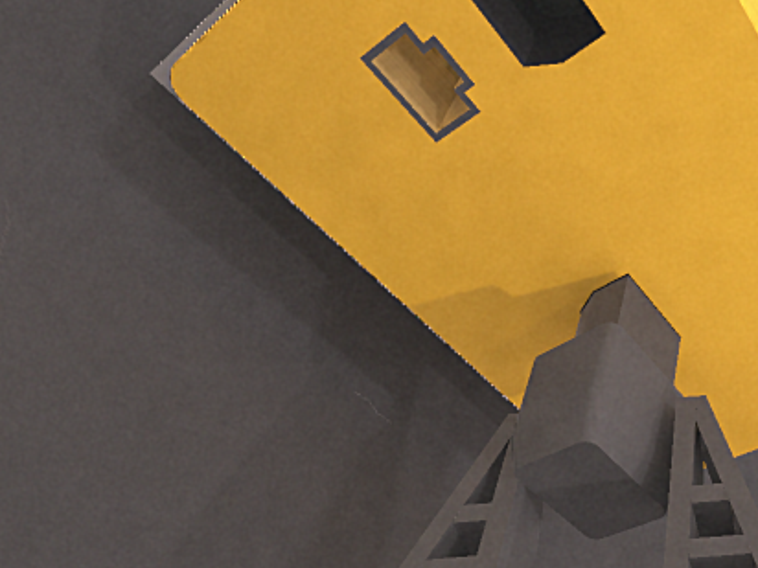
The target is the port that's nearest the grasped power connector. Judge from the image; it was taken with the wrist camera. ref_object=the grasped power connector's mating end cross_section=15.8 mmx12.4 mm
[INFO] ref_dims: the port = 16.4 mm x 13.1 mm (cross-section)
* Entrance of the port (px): [626, 320]
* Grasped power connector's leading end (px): [627, 320]
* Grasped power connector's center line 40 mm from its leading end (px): [591, 493]
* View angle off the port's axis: 41°
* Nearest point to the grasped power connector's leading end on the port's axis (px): [625, 327]
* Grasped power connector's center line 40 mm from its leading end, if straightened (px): [590, 493]
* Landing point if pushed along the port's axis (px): [629, 313]
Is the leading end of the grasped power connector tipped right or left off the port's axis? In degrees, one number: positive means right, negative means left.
0
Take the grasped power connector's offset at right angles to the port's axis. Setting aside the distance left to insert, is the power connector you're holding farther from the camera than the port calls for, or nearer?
Nearer
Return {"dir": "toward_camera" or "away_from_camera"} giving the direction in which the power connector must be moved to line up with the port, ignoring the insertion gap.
{"dir": "away_from_camera"}
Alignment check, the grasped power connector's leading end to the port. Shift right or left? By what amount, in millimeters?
Left, 0.1 mm
